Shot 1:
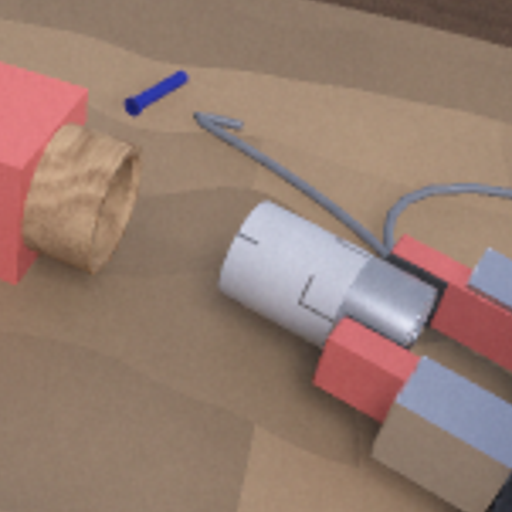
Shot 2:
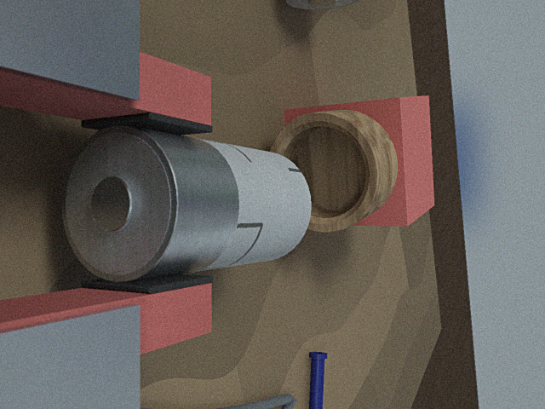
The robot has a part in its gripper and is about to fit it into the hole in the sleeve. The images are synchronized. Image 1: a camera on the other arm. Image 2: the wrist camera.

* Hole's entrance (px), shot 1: (117,209)
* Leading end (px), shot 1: (244,247)
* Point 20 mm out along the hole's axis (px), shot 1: (174,230)
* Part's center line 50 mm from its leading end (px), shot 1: (382,321)
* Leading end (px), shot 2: (262,206)
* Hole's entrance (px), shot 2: (319,173)
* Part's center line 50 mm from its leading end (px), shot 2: (150,204)
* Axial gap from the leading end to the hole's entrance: 42.8 mm
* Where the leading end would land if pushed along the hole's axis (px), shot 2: (320,184)
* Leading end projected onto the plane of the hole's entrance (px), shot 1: (122,202)

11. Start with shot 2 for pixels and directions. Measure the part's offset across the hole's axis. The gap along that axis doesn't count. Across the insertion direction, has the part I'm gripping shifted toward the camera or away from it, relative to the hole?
It has shifted away from the camera.

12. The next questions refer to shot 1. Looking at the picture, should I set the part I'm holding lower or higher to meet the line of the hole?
lower

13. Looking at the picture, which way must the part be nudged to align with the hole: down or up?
Down

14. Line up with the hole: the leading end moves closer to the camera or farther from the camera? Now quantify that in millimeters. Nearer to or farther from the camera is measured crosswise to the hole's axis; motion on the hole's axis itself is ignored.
Closer, 3.2 mm
